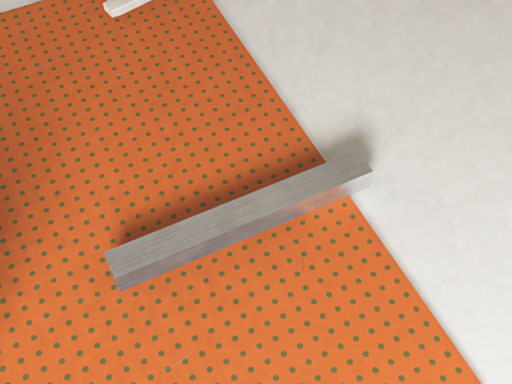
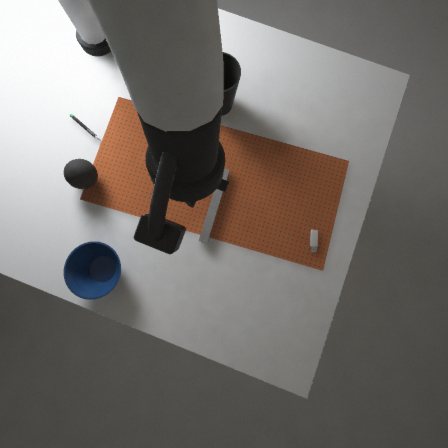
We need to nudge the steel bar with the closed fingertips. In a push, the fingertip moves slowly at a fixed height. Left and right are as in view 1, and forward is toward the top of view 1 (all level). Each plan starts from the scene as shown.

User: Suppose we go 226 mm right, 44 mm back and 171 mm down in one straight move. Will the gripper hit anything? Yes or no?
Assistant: Yes

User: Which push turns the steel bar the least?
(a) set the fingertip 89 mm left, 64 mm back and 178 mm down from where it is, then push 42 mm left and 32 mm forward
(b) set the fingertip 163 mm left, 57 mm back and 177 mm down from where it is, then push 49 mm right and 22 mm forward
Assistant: (b)

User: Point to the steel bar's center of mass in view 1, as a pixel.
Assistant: [244, 217]
